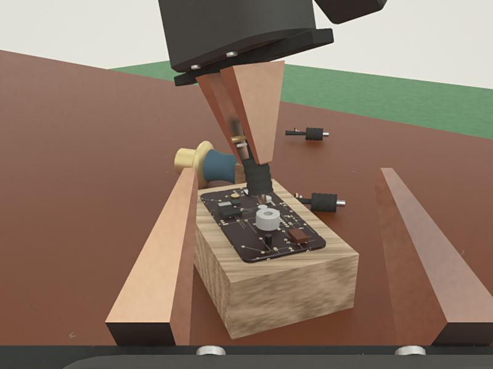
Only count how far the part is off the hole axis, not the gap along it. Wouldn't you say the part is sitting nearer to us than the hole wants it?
Yes
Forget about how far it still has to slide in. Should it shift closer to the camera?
No
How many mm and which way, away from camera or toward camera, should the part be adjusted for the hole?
2.3 mm away from the camera.
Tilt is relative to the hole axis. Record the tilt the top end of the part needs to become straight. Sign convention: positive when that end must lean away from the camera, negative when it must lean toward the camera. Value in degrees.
-13°
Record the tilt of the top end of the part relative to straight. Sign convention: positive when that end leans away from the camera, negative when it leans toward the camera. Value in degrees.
13°
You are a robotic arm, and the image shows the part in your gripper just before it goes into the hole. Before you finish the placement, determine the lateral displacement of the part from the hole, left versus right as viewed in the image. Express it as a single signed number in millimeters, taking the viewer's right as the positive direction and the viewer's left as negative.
-2.9 mm
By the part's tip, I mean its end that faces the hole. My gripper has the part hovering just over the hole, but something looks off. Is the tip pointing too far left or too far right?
Too far right.
